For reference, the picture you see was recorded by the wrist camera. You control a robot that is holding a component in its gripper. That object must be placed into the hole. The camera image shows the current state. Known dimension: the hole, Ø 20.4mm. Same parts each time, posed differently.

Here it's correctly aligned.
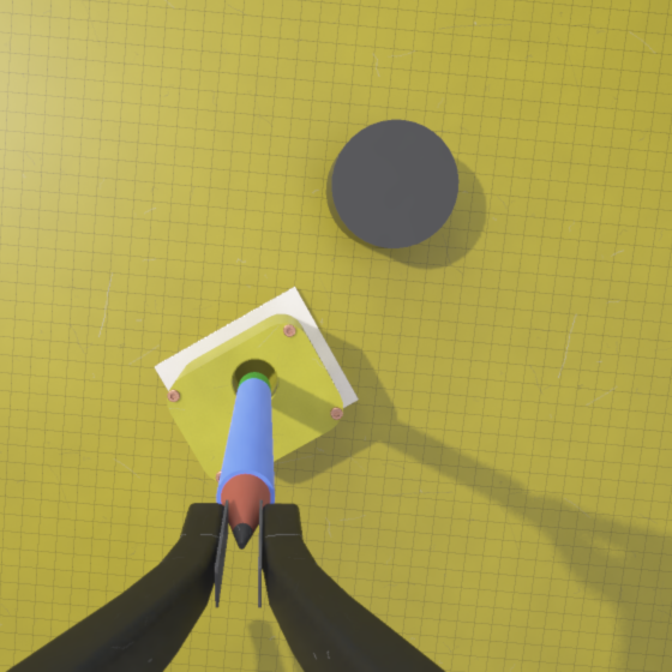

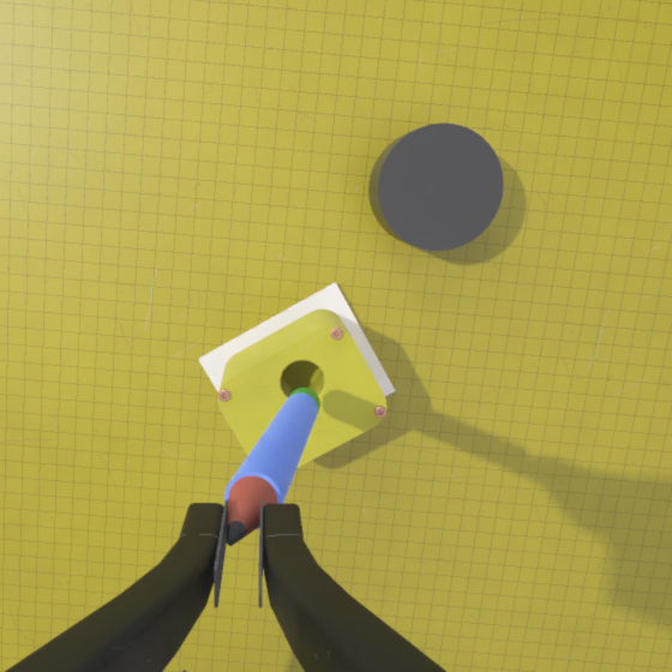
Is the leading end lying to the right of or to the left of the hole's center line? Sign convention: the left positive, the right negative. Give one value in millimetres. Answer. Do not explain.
1
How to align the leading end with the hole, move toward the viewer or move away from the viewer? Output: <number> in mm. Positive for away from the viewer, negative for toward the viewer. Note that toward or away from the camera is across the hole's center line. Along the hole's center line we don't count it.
-2
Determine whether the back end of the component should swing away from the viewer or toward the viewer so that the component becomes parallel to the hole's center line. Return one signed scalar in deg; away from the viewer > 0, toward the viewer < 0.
9.3
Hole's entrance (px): [302, 382]
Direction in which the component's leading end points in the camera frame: [0.16, -0.05, 0.99]
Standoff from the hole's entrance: 25 mm

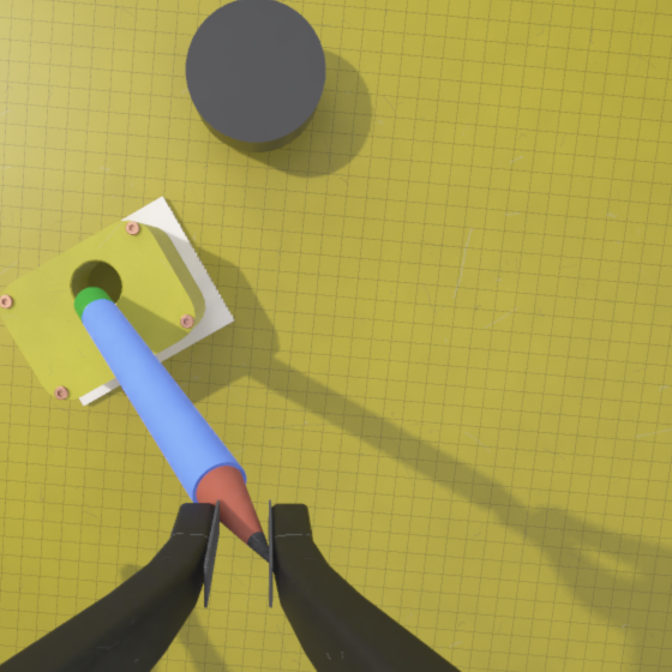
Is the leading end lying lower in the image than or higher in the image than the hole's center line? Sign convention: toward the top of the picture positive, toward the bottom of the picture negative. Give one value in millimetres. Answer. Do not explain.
-6
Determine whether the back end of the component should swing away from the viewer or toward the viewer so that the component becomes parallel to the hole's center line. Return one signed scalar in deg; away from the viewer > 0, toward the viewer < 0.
24.5
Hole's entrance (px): [96, 286]
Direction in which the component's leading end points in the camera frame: [-0.46, -0.36, 0.81]
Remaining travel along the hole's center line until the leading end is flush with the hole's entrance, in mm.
Unclear from nearly end-on: roughly 0 to 23 mm. A side view would help.

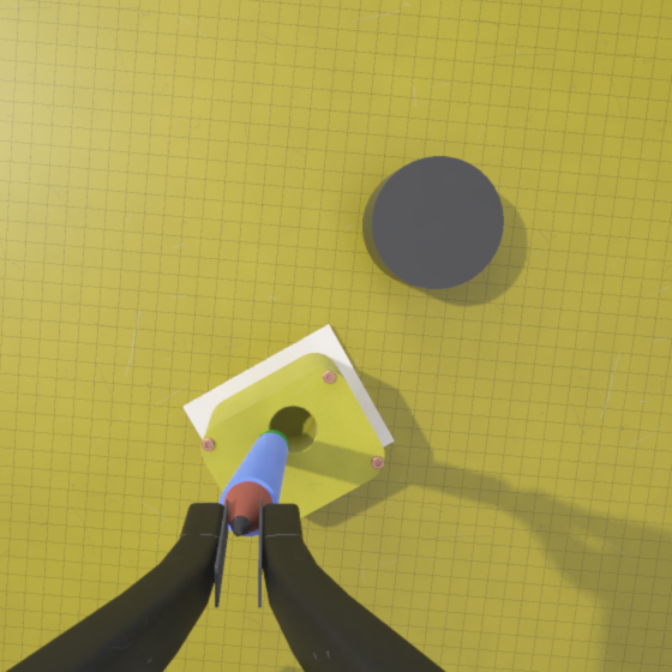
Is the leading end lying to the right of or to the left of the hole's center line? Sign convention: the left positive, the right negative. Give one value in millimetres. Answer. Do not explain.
9
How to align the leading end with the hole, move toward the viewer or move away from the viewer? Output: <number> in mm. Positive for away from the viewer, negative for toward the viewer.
-6
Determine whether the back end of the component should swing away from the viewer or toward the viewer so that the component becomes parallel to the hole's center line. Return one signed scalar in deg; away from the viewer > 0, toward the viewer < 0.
10.8
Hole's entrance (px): [293, 429]
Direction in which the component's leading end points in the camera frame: [0.06, 0.09, 0.99]
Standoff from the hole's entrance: 1 mm

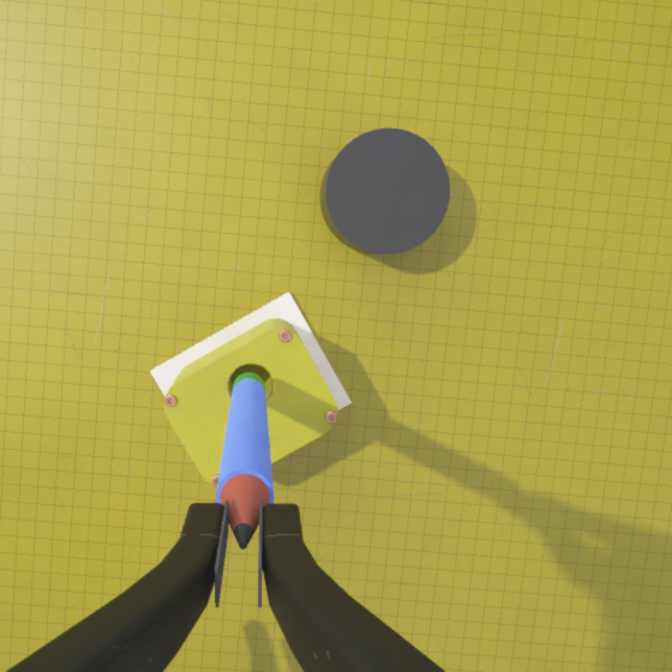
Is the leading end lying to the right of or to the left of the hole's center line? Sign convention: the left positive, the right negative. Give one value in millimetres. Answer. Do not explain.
1
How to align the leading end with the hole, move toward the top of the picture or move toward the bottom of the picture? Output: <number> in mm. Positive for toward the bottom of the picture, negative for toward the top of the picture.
3
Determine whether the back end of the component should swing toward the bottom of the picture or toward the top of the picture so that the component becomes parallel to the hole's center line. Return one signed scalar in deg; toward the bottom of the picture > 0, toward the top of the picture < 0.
0.0
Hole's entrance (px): [251, 386]
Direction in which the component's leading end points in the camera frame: [-0.02, -0.09, 1.00]
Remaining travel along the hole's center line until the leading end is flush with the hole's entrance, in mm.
Unclear from nearly end-on: roughly 1 to 31 mm. A side view would help.

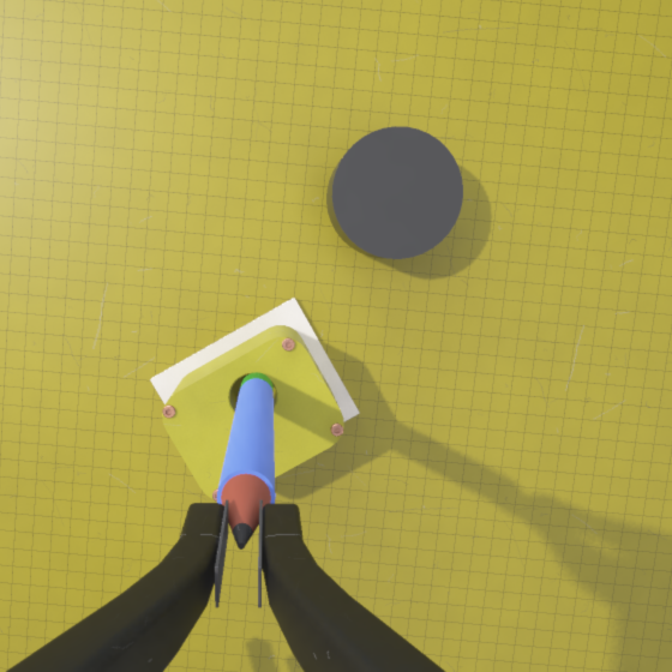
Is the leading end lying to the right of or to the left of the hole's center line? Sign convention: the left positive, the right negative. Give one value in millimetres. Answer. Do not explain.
-2
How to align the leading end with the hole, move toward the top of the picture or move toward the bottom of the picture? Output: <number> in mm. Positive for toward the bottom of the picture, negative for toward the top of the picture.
5
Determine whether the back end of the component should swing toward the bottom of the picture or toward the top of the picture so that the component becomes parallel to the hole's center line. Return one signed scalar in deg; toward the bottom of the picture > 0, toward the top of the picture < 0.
0.0
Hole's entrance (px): [253, 397]
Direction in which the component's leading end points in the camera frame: [0.01, -0.09, 1.00]
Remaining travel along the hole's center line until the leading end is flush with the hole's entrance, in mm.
Unclear from nearly end-on: roughly 0 to 18 mm. A side view would help.

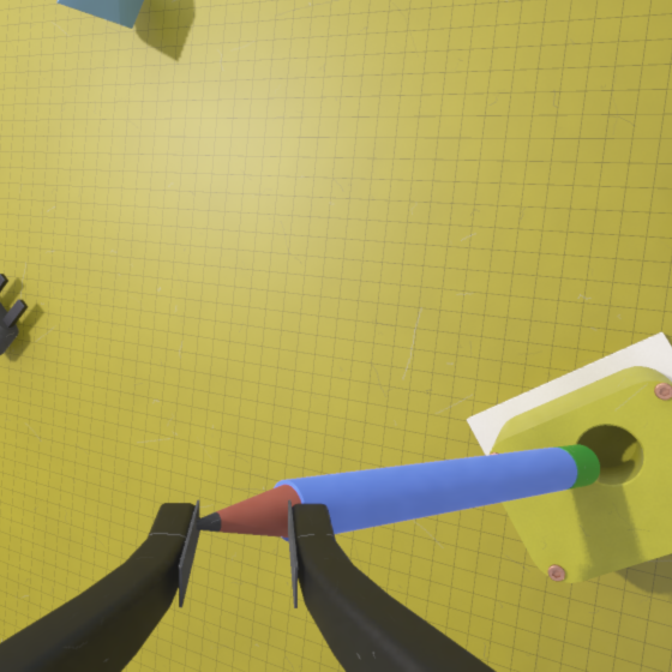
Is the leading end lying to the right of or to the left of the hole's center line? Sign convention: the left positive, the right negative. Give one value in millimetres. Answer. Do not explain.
8
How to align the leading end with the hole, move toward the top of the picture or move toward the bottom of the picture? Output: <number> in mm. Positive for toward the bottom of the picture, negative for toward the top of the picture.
-3
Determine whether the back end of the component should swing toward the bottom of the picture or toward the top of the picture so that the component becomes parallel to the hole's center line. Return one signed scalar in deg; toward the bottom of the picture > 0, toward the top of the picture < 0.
4.0
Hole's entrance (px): [609, 455]
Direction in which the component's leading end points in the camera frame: [0.82, 0.05, 0.57]
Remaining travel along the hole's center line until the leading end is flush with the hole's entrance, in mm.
Unclear from nearly end-on: roughly 0 to 19 mm. A side view would help.

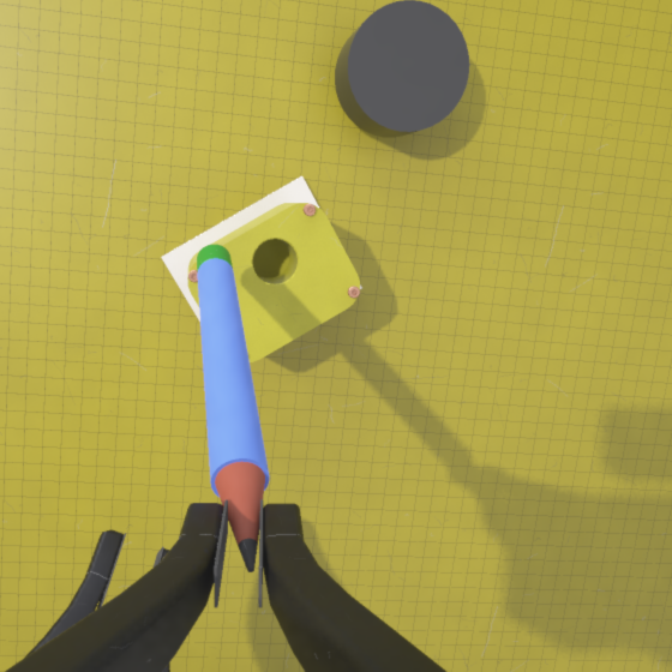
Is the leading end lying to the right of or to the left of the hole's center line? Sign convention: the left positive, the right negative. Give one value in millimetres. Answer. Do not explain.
29
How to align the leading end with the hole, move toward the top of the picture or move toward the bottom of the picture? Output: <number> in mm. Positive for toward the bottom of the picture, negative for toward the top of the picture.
4
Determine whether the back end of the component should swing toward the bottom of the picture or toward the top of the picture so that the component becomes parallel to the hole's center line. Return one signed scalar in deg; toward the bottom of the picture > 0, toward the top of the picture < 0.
-19.7
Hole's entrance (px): [275, 261]
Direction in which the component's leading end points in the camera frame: [-0.12, -0.49, 0.86]
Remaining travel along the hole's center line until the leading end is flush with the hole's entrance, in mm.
Unclear from nearly end-on: roughly 15 to 45 mm. A side view would help.
